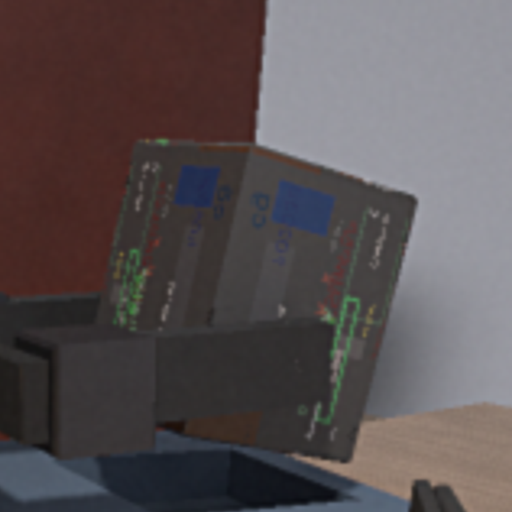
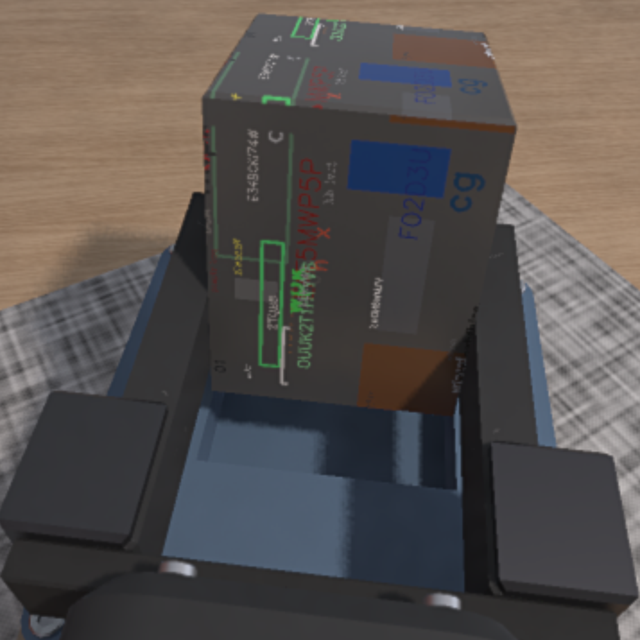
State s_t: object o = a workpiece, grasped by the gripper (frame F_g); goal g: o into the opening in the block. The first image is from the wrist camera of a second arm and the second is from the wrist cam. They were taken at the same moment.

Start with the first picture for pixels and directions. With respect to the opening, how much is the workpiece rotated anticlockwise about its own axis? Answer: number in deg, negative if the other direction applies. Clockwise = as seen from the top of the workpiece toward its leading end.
0
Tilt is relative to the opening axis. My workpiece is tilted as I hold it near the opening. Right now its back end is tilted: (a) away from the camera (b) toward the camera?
a
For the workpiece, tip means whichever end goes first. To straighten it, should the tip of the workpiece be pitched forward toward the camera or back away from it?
The tip should be pitched back away from the camera.
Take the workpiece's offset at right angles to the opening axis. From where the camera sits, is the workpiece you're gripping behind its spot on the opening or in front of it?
Behind
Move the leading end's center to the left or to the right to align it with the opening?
Left
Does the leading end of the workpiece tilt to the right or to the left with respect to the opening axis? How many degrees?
Left, 9°
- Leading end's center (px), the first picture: (211, 429)
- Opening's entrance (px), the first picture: (200, 479)
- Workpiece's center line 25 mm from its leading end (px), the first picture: (234, 331)
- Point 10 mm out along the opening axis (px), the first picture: (203, 440)
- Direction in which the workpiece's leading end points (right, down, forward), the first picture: [-0.22, 0.96, 0.16]
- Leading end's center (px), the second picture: (340, 329)
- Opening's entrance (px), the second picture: (337, 369)
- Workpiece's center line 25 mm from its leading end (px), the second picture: (348, 239)
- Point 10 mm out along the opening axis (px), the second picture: (339, 343)
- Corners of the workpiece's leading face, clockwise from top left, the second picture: (256, 262), (439, 281), (449, 416), (216, 391)
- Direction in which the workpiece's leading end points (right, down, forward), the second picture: [-0.06, 0.84, 0.54]
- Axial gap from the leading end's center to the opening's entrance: 0.0126 m
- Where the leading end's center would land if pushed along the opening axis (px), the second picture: (337, 362)
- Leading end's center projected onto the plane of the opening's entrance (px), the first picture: (207, 478)
